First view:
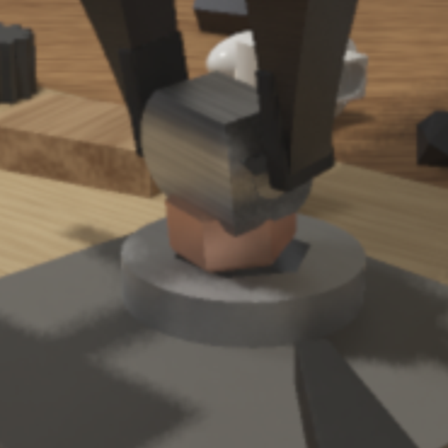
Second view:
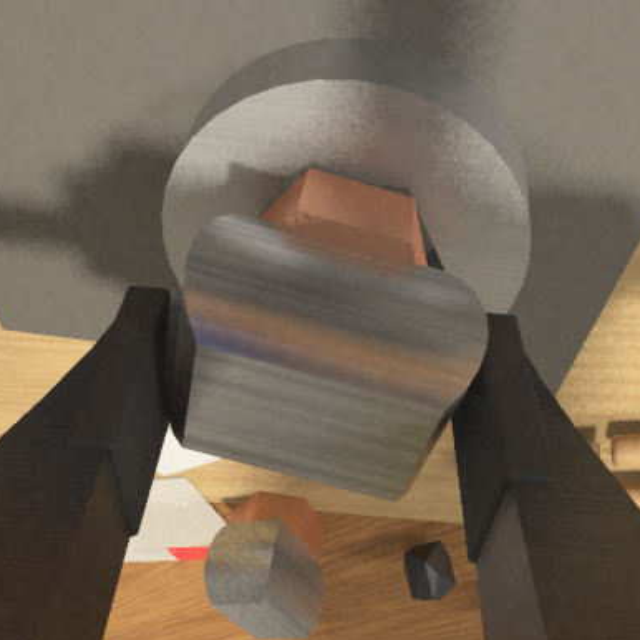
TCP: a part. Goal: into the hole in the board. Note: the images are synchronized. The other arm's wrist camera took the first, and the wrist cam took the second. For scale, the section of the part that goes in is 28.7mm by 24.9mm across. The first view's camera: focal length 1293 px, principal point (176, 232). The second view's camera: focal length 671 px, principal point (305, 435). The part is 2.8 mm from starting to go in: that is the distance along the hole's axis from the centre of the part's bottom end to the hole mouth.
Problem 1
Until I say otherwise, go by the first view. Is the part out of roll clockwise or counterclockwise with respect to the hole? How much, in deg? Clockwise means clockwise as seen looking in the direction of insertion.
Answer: 10° clockwise

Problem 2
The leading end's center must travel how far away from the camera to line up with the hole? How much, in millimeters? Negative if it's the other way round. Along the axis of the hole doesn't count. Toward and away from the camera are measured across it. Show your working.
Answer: The first view: leading end at (234, 243), hole at (243, 250)
The second view: leading end at (338, 257), hole at (340, 262)
Let g be the gap along the axis, d the offset away from the first view's camera, and s the offset to the right in the first view
s ≈ -2.1 mm
In the first view it looks 1.6 mm out along the axis: 0.92 g + 0.39 d = 1.6
In the second view it looks -0.4 mm across the axis (right is positive): 0.73 d - 0.68 s = -0.4
Solving: g = 2.8 mm, d = -2.5 mm
So: 2.5

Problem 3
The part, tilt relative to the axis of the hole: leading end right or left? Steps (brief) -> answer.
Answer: Leading end at (234, 243)
30 mm back along its center line: (222, 120)
If it were straight, that would be at (236, 115)
The difference has a component of 13.8 px left
At about 4.65 px/mm, that's 13.8 / 4.65 = 3.0 mm
Its rear end leans asin(3.0 / 30) = 6° that way, so its leading end points right
So: Right

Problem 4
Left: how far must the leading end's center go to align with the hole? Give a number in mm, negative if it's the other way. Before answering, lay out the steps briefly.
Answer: Leading end at (234, 243), hole at (243, 250)
Gap along the axis ≈ 2.8 mm
Pushed straight in, it lands at (233, 254)
Its miss has a component of 9.3 px left
Scale that way ≈ 4.42 px/mm
Offset = 9.3 / 4.42 = 2.1 mm
So: -2.1

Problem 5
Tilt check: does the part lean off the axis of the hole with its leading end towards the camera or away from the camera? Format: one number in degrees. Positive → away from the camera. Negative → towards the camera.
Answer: 6

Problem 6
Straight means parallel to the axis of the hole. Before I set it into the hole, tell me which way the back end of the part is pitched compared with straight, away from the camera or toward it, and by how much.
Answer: Toward the camera by 6°
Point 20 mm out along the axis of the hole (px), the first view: (245, 167)
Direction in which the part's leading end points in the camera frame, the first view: [0.10, 0.88, 0.46]
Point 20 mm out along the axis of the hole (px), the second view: (323, 359)
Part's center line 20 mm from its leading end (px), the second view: (322, 342)
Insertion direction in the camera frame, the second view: [0.14, -0.81, 0.57]
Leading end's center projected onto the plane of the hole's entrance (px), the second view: (340, 245)

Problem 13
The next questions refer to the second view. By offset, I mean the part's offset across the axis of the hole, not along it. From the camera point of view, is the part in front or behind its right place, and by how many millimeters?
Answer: In front, 3.2 mm

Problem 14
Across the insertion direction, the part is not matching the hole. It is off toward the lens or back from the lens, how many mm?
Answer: Toward the lens, 3.2 mm.
